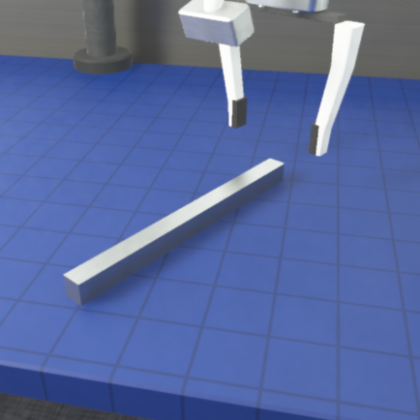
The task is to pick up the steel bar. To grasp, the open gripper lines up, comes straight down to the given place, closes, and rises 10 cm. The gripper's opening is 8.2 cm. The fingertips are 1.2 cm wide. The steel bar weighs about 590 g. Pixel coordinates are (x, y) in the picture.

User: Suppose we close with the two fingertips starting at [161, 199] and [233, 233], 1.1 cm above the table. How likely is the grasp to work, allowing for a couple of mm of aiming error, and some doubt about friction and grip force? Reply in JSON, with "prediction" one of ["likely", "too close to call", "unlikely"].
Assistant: {"prediction": "likely"}
